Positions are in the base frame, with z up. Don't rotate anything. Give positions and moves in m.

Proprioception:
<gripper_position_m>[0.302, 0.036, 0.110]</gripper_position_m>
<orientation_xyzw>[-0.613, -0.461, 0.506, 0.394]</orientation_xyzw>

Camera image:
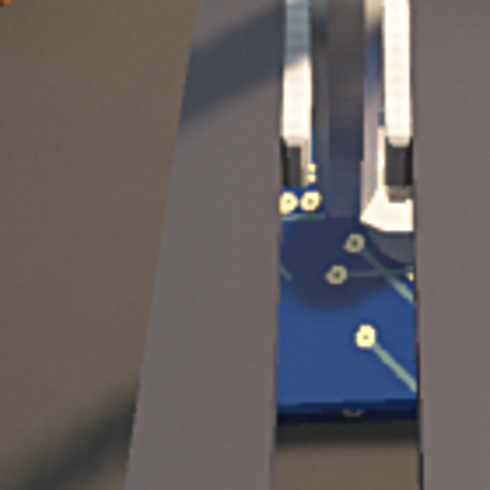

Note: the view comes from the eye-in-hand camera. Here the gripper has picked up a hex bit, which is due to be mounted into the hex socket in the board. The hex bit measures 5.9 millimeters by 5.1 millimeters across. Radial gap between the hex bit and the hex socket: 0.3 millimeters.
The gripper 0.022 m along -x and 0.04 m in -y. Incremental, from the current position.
[-0.022, -0.040, 0.000]
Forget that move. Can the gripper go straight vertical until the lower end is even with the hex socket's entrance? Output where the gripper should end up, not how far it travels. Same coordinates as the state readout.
[0.302, 0.036, 0.101]
